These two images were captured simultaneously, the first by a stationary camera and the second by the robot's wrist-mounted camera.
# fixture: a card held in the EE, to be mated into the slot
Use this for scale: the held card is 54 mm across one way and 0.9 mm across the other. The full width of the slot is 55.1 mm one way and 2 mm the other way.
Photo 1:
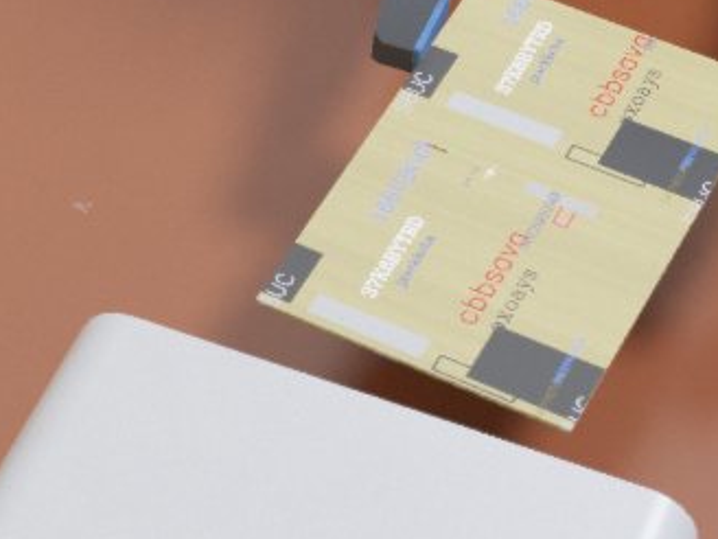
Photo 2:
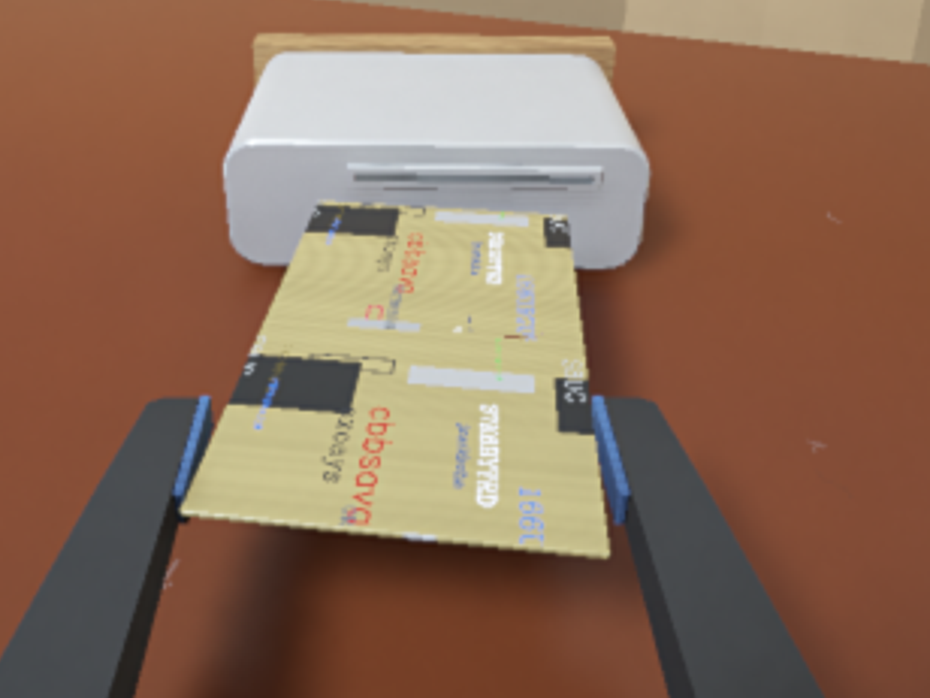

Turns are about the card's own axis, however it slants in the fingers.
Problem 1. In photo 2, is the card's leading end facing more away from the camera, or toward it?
Away
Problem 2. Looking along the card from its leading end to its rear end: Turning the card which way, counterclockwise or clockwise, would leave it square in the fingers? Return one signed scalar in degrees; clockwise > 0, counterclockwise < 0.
0
